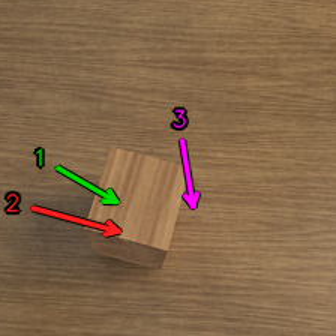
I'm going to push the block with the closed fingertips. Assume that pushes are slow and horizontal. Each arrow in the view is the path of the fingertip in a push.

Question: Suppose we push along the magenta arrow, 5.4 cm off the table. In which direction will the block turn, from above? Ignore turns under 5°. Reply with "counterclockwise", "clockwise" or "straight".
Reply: clockwise
